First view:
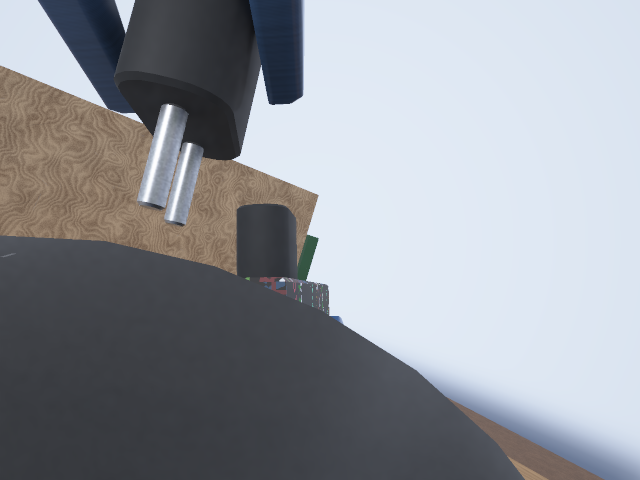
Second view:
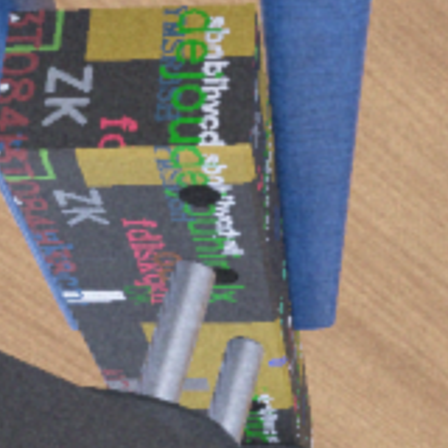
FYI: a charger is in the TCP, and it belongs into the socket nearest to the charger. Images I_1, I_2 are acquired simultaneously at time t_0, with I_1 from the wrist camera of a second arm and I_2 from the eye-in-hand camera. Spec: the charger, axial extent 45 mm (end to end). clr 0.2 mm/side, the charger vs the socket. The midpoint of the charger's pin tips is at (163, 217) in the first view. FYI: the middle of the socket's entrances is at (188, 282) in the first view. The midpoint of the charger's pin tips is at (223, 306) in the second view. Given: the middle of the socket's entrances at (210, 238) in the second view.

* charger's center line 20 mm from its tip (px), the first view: (189, 113)
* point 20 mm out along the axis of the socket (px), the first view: (188, 178)
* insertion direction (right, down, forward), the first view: [0.03, 0.99, -0.11]
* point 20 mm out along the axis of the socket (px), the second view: (201, 398)
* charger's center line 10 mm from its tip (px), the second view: (198, 392)
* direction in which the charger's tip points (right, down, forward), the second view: [0.24, -0.89, 0.39]
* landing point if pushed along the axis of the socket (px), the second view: (227, 214)
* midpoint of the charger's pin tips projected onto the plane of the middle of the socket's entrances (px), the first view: (162, 282)

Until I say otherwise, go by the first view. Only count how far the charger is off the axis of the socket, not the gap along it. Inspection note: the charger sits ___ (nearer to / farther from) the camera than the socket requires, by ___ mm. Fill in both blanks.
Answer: Nearer to, 4.2 mm

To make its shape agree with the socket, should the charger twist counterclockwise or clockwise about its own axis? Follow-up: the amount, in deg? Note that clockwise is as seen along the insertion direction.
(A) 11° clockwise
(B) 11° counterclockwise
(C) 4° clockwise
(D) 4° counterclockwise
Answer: A

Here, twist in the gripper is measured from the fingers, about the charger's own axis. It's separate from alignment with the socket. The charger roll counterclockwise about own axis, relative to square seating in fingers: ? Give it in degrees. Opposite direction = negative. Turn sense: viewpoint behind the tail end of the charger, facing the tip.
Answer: 11

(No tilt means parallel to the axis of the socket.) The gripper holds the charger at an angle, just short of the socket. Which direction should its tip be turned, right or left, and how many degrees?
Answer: Right, 13 degrees

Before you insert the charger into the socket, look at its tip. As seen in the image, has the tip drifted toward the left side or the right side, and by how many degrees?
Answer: The left side, 13 degrees
